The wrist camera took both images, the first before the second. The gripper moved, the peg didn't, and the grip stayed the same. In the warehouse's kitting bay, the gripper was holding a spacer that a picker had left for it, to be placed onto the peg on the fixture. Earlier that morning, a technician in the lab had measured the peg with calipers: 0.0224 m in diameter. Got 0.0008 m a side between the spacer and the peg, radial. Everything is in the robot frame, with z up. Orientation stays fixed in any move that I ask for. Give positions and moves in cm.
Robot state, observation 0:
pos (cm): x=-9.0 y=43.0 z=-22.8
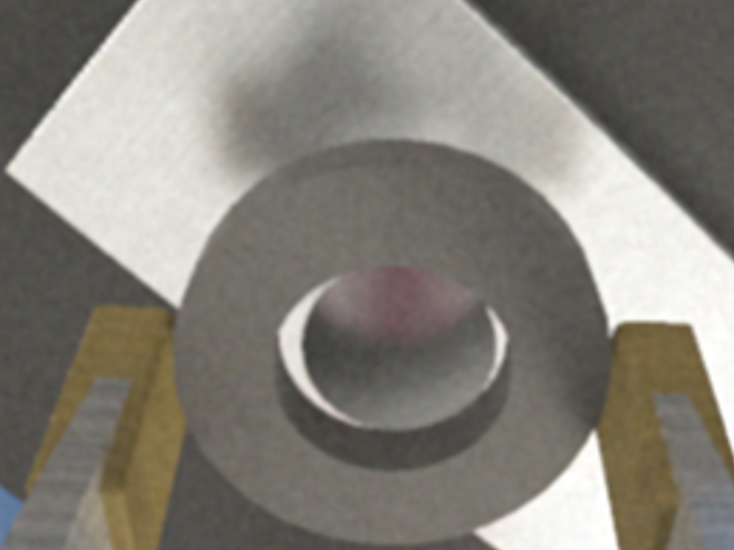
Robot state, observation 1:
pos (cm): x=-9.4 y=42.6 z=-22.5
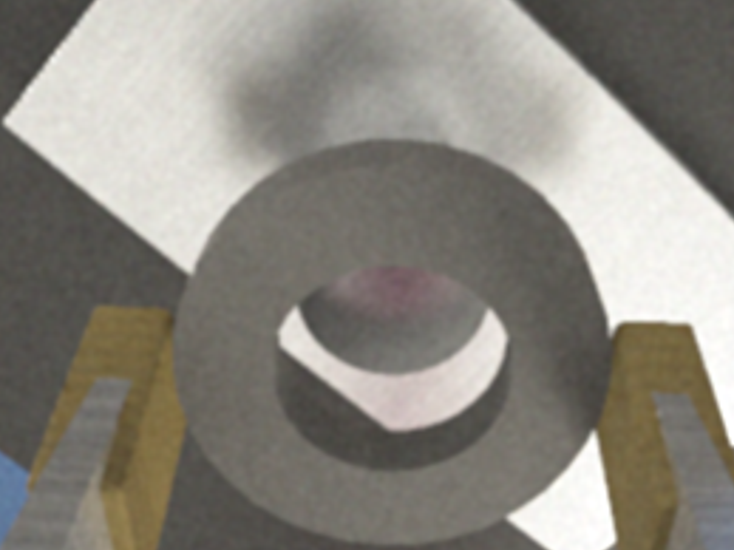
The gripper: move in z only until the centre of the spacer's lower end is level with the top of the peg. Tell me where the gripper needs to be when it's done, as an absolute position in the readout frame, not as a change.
x=-9.4 y=42.6 z=-23.4
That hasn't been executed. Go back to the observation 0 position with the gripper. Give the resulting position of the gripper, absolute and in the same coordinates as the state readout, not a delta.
x=-9.0 y=43.0 z=-22.8
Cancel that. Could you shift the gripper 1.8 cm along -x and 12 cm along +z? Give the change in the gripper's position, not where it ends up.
x=-1.8 y=0.0 z=12.0
